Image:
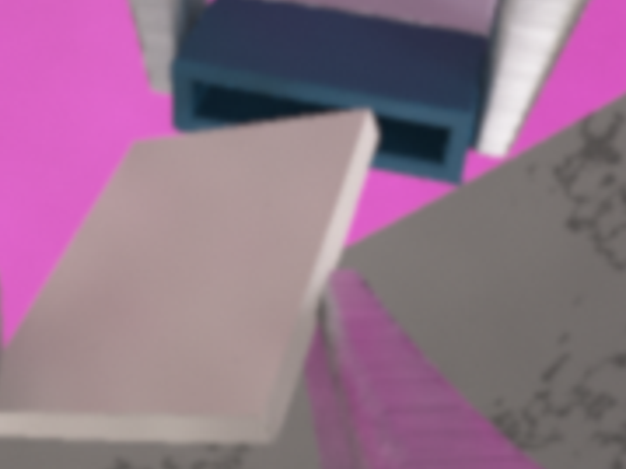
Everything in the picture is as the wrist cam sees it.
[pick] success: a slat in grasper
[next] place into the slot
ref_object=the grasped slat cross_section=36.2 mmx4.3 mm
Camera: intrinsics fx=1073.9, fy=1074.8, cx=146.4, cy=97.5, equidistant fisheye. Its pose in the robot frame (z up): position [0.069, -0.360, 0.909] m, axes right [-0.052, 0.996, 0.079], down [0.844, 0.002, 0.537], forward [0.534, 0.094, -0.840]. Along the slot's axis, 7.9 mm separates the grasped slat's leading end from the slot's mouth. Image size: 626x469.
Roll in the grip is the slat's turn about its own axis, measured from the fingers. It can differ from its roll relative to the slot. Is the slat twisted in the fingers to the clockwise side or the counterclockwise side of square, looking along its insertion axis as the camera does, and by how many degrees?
the counterclockwise side, 23 degrees

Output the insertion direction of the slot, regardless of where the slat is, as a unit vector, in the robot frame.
[-0.06, 0.42, -0.91]

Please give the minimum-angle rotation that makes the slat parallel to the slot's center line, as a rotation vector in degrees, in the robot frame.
[0, 0, 0]

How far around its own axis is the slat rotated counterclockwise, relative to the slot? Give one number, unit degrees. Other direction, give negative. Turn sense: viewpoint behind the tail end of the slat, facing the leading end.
21

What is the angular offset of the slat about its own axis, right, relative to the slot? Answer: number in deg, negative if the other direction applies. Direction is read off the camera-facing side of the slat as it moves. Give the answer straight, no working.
-21

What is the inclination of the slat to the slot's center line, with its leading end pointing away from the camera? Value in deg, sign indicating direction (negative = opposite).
0

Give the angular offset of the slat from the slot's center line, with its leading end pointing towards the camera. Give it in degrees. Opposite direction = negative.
0

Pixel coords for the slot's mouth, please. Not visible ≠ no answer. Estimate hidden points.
[315, 124]

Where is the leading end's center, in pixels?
[251, 137]

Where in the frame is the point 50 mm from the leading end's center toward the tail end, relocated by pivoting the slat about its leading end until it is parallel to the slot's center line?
[121, 400]

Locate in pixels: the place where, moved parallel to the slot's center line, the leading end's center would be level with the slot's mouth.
[266, 107]
